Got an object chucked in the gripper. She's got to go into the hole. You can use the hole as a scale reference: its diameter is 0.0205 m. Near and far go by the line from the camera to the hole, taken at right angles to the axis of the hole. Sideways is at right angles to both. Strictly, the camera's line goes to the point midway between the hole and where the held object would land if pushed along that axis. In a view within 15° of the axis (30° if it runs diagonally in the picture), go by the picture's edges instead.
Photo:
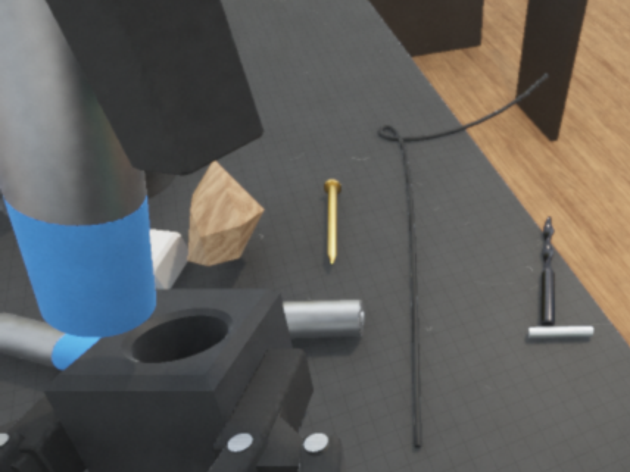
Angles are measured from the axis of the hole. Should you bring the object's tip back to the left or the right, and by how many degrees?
The right, 8°
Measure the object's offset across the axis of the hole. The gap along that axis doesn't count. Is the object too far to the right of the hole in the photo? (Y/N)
N
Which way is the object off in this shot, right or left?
It's off to the left.
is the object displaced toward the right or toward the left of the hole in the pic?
toward the left
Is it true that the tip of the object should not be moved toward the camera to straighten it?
No
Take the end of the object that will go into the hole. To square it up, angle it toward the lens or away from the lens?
Toward the lens
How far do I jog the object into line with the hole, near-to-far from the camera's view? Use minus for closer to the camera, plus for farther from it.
+7.2 mm
